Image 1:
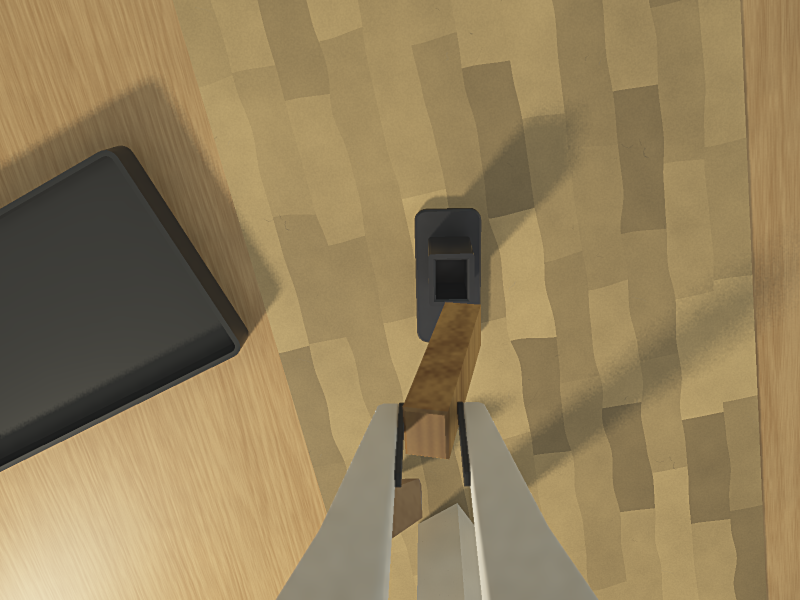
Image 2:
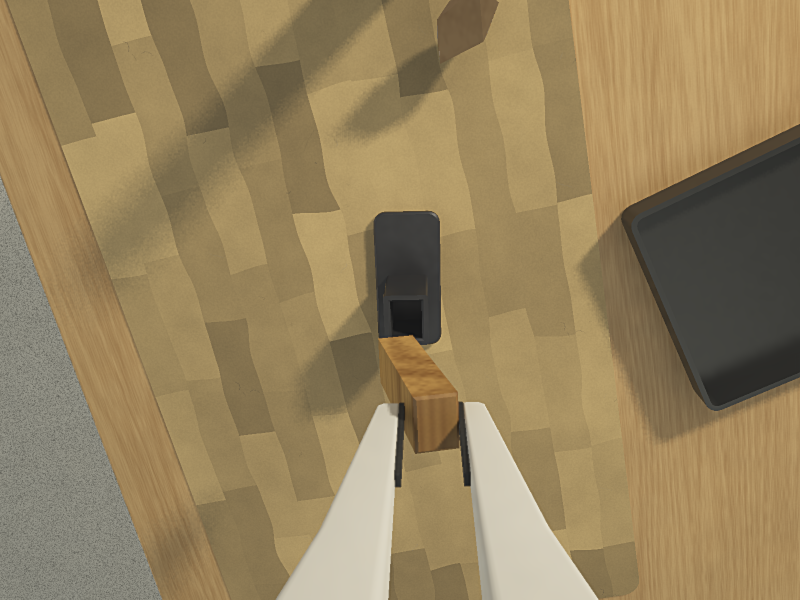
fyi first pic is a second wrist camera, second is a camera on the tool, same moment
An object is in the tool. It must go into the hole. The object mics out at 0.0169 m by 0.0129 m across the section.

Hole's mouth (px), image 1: [451, 280]
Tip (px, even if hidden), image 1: [463, 322]
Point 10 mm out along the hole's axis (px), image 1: [452, 288]
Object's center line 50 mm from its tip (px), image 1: [435, 404]
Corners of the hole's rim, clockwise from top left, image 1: [435, 260], [467, 260], [467, 299], [435, 300]
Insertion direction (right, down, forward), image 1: [0.02, -0.33, 0.94]
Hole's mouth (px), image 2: [406, 320]
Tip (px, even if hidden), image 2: [396, 358]
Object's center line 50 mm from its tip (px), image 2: [425, 405]
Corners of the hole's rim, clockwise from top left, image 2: [389, 302], [421, 301], [422, 339], [391, 339]
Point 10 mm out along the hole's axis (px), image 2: [405, 329]
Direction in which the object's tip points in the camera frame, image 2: [-0.20, -0.19, 0.96]
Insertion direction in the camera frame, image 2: [0.02, -0.33, 0.94]
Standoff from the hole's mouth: 42.8 mm
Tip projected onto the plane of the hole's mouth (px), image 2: [399, 316]
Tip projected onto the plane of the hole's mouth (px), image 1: [457, 285]

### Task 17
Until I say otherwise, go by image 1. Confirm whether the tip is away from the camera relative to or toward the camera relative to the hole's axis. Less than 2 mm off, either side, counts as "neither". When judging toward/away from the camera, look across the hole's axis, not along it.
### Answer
Away

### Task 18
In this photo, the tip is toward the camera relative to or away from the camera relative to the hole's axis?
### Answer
Away

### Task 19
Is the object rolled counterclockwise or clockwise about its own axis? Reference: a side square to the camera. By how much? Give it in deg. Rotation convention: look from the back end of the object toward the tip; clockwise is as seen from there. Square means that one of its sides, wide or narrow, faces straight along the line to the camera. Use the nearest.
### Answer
Counterclockwise, 17°

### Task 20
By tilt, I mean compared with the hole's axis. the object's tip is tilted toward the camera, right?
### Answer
yes

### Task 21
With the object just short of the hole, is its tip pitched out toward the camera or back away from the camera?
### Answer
Out toward the camera

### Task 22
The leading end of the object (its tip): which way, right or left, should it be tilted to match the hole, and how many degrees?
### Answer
Left, 14°

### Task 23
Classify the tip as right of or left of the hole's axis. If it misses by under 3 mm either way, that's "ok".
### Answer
ok

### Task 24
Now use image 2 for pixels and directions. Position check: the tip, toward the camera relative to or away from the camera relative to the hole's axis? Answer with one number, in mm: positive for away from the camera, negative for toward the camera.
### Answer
-1.8
